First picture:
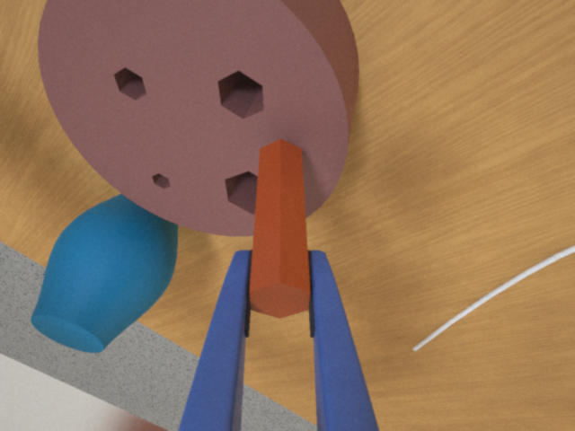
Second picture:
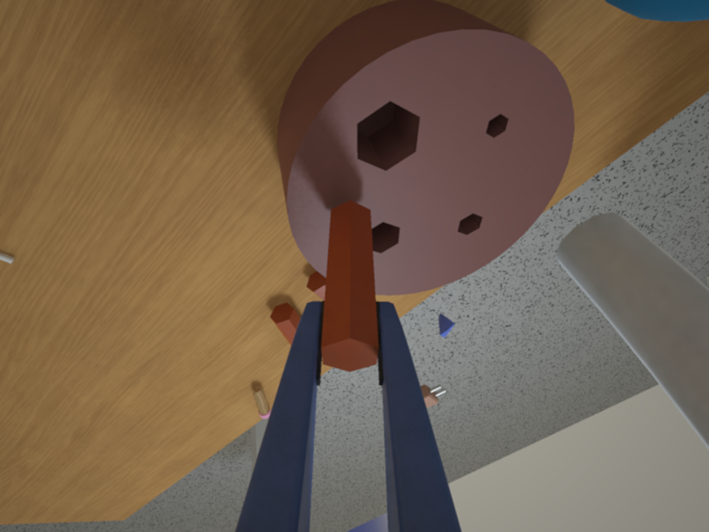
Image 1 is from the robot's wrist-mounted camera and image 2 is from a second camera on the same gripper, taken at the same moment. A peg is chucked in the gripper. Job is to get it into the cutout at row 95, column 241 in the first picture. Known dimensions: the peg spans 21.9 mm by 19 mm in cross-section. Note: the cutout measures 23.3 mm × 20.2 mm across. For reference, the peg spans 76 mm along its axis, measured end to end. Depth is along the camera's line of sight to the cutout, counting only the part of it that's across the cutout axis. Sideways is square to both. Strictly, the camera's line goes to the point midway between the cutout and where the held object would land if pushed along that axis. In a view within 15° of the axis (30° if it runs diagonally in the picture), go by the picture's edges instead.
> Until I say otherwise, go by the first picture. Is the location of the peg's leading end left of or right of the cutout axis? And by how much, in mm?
Right, 28 mm
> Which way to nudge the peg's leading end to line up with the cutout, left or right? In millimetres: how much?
Left, 28 mm
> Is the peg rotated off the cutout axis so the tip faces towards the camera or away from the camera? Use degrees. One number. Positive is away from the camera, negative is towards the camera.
5
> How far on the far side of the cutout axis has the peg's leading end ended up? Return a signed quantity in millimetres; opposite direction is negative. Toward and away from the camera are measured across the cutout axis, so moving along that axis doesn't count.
14
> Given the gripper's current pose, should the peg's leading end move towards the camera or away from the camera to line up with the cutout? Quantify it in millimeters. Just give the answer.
Towards, 14 mm
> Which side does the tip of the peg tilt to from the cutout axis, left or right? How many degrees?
Left, 11°
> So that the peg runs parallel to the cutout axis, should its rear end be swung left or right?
Left
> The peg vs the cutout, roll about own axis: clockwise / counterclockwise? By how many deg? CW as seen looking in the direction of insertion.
Clockwise, 1°
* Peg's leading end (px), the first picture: x=280, y=158
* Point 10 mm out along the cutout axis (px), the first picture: x=234, y=107
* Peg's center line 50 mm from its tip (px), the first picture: x=280, y=240
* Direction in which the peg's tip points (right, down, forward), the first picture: [-0.01, -0.71, 0.70]
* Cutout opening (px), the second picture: x=382, y=238
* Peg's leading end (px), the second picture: x=350, y=218
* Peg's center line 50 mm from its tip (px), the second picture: x=350, y=297
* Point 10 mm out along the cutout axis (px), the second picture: x=387, y=250
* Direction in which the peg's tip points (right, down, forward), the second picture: [-0.01, -0.71, 0.70]
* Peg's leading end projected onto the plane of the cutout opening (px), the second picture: x=346, y=207
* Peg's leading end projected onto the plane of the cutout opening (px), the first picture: x=285, y=146
